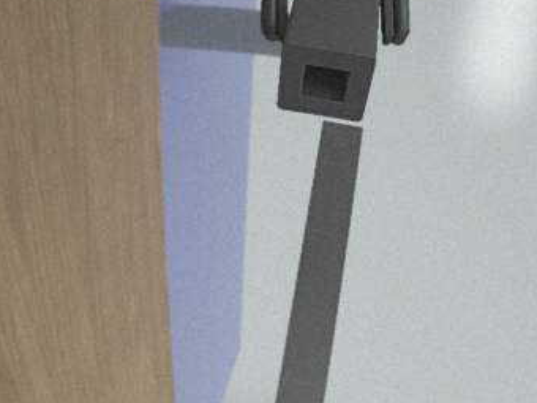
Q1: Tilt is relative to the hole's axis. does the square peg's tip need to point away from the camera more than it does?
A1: yes

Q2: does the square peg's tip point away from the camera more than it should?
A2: no

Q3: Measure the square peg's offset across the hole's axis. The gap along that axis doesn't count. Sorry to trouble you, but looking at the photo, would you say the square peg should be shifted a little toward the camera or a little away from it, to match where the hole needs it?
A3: toward

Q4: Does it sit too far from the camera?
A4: Yes.

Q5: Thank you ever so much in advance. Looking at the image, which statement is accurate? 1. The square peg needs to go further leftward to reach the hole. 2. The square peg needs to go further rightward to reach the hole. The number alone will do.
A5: 1

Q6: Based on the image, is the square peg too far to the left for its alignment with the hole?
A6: No

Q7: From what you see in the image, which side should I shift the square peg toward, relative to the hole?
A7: The left
